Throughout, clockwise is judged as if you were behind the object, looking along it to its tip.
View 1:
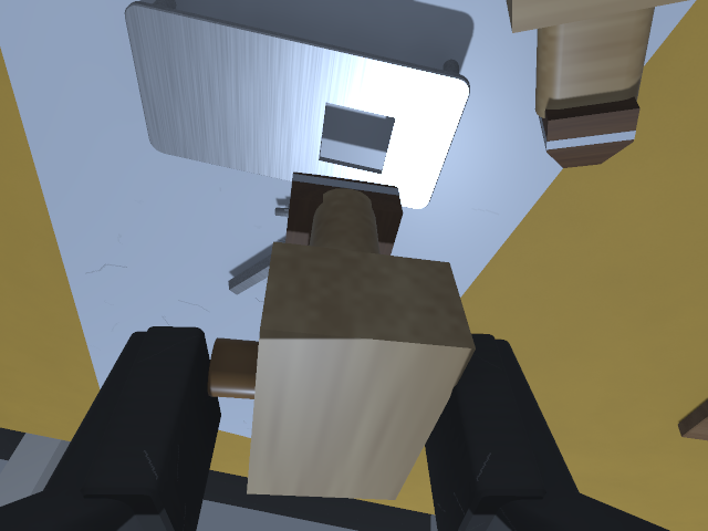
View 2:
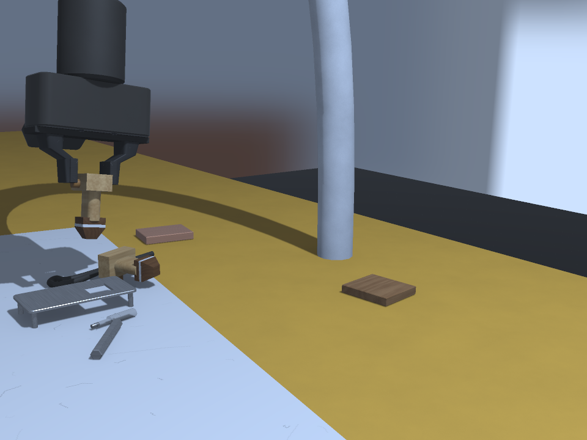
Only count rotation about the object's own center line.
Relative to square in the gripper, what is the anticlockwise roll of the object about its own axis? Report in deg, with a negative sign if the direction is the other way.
-7
